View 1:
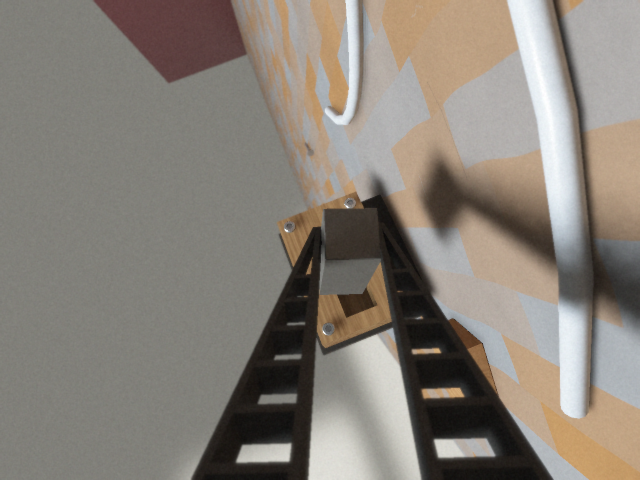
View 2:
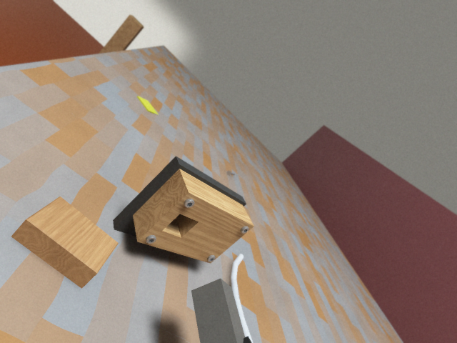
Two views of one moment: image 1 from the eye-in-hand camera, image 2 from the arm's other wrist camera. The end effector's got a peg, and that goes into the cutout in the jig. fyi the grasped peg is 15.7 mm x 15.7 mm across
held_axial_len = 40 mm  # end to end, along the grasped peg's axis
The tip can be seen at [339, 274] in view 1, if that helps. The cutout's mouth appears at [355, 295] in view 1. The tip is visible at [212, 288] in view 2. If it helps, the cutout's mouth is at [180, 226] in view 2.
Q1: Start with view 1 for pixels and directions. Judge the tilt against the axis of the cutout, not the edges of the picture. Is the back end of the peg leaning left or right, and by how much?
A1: Right, 7.5°
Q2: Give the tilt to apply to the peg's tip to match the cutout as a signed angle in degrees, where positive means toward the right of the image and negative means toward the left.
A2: +7.5°
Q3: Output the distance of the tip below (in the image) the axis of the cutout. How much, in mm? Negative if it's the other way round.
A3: +0.5
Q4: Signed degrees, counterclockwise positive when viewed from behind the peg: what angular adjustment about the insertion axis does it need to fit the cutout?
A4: +18.8
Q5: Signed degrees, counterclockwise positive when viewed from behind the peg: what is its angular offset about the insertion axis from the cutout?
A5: -18.8
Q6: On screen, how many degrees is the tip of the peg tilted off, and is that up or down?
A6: 2.7°, down
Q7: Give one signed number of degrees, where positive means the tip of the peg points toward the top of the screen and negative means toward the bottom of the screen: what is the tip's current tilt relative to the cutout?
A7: -2.7
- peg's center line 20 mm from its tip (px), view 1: [345, 256]
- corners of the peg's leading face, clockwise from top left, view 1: [318, 254], [359, 253], [362, 294], [319, 295]
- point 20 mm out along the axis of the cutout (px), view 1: [355, 286]
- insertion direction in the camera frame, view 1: [0.09, 0.33, 0.94]
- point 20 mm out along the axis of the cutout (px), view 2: [189, 253]
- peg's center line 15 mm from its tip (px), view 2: [219, 320]
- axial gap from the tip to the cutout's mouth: 44.9 mm
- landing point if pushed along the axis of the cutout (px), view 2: [188, 221]
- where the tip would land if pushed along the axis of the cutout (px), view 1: [343, 297]
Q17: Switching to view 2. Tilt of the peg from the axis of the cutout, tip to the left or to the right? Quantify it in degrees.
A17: 6.6 degrees right
